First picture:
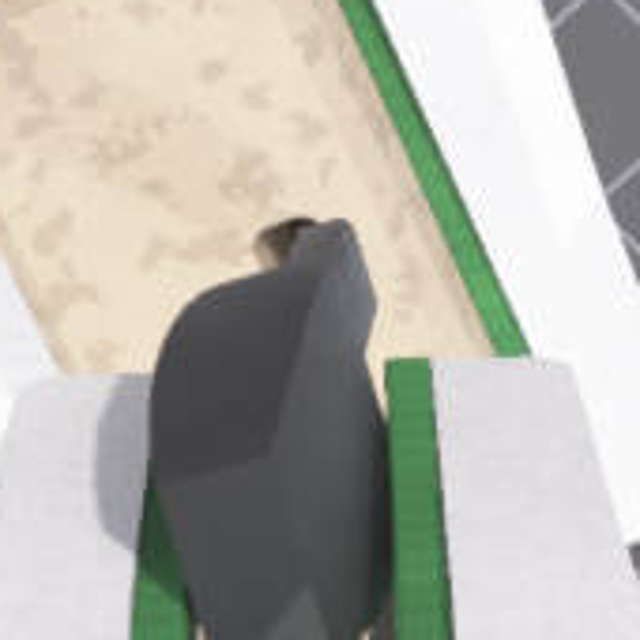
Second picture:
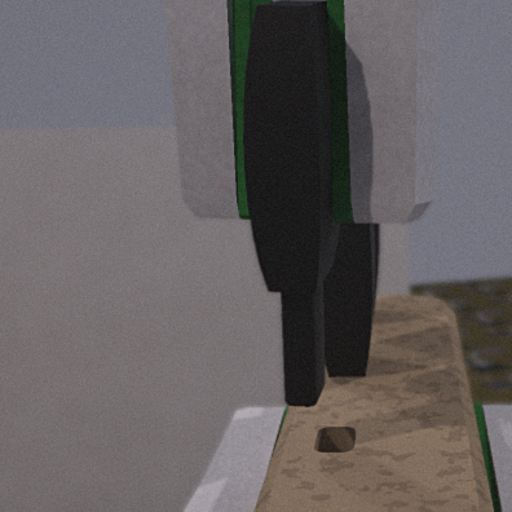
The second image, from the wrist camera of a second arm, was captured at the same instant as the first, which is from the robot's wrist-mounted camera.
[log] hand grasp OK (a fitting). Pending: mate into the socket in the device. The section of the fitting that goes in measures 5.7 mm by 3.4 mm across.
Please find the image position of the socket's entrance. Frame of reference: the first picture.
[303, 273]

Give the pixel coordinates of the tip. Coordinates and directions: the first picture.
[336, 271]

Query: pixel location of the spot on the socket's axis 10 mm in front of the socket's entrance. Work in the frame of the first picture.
[295, 350]

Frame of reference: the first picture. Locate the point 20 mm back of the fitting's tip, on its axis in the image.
[297, 398]

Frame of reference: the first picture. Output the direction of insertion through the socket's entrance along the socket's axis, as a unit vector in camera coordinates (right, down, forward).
[0.02, -0.18, 0.98]

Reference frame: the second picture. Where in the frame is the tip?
[305, 393]

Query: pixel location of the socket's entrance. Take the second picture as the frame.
[335, 439]

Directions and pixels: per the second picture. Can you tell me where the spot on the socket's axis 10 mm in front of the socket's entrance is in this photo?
[333, 347]

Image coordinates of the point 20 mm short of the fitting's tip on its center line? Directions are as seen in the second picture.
[299, 207]

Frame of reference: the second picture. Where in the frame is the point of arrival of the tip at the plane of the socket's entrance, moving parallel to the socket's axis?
[306, 445]

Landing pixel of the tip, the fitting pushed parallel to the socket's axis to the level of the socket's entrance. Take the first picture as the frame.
[339, 231]

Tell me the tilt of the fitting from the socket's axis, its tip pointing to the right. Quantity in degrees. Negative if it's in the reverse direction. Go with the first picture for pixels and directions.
4

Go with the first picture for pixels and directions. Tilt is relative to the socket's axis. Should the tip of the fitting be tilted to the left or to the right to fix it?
The tip should be tilted to the left.

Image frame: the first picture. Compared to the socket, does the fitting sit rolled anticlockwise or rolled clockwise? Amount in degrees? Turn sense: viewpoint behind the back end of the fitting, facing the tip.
Clockwise, 7°

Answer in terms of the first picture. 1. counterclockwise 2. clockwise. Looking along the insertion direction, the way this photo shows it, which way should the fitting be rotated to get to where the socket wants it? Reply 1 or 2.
1

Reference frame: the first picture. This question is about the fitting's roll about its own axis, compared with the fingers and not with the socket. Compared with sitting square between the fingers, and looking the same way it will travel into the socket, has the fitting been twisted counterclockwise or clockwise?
counterclockwise

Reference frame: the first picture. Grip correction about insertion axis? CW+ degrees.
+15°

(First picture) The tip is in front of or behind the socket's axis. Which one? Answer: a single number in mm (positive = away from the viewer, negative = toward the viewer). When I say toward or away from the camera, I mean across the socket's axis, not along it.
-2.7

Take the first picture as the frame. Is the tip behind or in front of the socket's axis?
In front

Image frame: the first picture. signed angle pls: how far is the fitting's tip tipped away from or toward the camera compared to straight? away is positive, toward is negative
+6°

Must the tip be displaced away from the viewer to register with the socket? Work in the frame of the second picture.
Yes
